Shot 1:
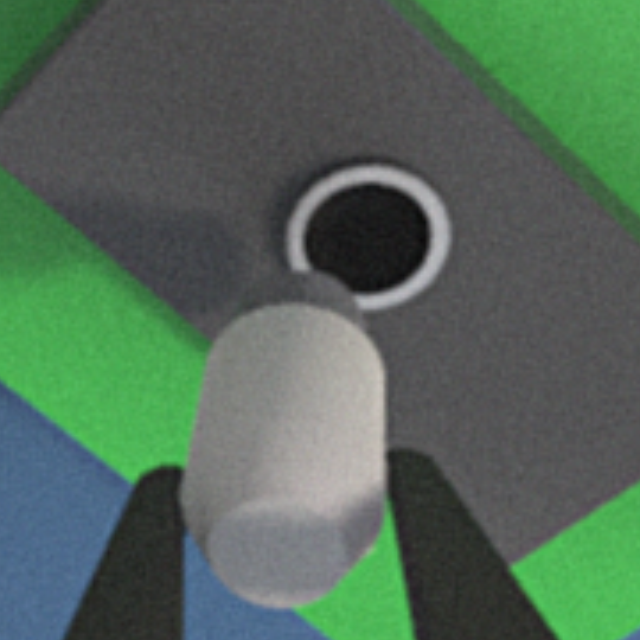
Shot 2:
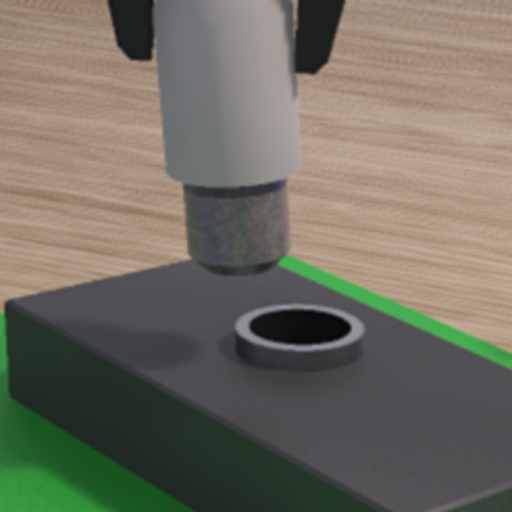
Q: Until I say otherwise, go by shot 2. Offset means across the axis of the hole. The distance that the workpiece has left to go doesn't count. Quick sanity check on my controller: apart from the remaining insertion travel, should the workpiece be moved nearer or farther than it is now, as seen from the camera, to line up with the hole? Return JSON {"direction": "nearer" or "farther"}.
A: {"direction": "farther"}

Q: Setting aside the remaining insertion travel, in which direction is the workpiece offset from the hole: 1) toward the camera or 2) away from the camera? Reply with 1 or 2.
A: 1

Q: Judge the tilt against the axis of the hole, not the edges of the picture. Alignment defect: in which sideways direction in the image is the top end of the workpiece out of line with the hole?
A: Left

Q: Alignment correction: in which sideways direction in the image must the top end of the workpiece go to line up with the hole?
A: Right

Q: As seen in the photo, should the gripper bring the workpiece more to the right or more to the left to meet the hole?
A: It should bring it more to the right.
